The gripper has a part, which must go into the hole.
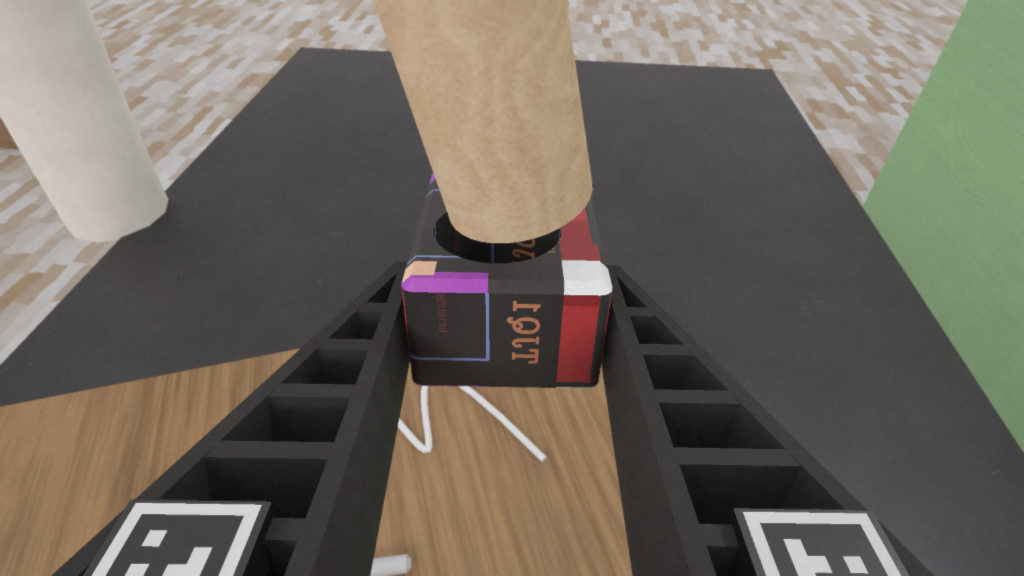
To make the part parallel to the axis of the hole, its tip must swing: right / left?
left
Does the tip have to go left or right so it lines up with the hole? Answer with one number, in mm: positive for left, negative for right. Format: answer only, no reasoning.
4.1
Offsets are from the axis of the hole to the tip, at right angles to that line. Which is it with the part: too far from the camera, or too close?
Too close to the camera, 11.3 mm.
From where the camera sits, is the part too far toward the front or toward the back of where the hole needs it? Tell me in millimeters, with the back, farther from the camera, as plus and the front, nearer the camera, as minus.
-11.3 mm
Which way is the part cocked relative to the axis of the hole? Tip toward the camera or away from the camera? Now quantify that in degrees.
7.5° away
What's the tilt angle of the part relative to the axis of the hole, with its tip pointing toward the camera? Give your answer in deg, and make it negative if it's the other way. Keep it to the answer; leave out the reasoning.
-7.5
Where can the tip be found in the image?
[519, 196]
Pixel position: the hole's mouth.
[497, 229]
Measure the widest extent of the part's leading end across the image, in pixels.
146
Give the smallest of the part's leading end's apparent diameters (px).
81
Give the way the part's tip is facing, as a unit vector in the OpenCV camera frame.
[0.21, 0.72, 0.66]
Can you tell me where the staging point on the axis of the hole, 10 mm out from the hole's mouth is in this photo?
[497, 185]
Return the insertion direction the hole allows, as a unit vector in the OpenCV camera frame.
[-0.02, 0.82, 0.58]
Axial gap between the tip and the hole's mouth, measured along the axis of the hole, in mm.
13.2 mm
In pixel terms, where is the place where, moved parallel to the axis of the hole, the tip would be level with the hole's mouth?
[517, 257]
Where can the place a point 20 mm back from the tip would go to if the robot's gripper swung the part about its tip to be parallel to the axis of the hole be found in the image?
[522, 83]
